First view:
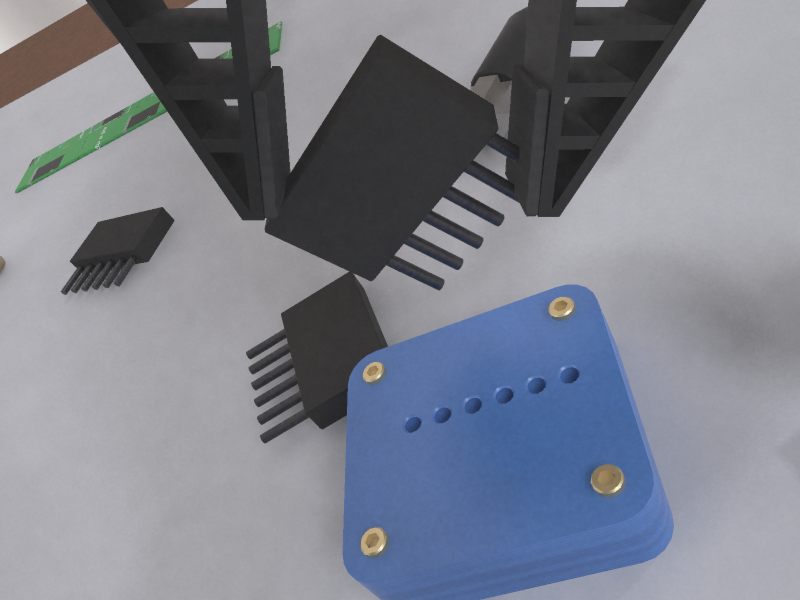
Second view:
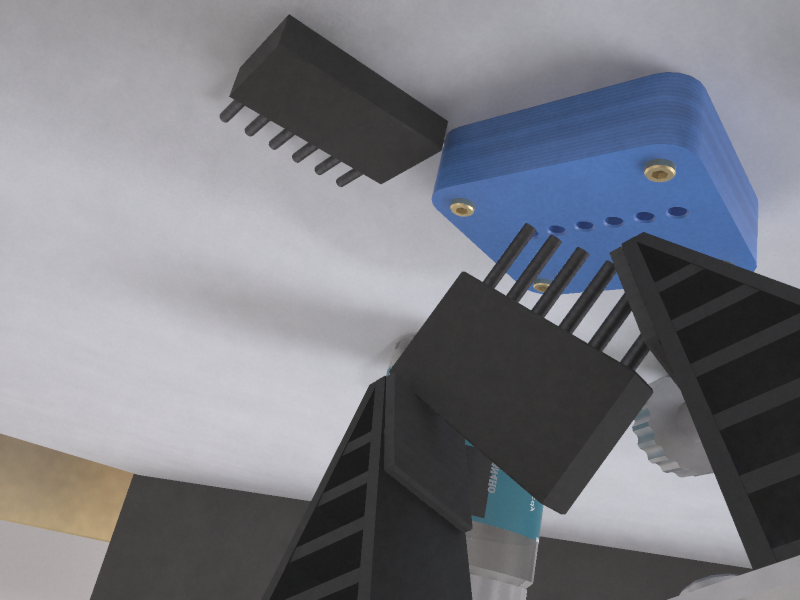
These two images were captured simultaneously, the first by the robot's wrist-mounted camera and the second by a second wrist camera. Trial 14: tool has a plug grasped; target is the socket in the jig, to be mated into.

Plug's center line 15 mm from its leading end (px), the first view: [406, 187]
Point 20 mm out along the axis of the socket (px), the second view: [585, 336]
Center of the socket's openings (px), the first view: [487, 399]
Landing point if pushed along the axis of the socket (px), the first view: [525, 300]
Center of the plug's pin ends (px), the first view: [489, 231]
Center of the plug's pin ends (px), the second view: [597, 257]
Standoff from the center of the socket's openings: 16.3 mm

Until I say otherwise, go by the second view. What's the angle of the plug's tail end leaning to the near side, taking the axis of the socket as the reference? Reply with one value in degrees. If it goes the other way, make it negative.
-13

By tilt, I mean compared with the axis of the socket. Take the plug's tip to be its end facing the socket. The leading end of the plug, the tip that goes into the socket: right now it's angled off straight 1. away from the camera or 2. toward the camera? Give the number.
2

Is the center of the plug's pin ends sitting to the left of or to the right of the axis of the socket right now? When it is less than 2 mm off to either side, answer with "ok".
ok

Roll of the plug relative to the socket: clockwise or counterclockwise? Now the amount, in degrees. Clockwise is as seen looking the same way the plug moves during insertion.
0 deg
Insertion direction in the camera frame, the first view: [0.44, 0.63, 0.63]

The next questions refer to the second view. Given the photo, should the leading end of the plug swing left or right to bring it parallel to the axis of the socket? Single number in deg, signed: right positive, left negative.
-28

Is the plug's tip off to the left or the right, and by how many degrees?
The right, 28°
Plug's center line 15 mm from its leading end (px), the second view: [531, 349]
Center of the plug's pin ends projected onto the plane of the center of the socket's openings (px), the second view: [609, 155]

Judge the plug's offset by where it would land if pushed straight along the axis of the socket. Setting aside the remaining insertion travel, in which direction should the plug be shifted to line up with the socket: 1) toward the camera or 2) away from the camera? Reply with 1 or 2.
2

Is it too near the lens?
Yes
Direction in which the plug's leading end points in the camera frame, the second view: [0.59, -0.81, 0.02]
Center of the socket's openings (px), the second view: [598, 224]

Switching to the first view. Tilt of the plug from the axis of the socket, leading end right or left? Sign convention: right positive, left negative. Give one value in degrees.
29

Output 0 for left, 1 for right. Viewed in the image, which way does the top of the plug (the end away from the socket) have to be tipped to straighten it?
1
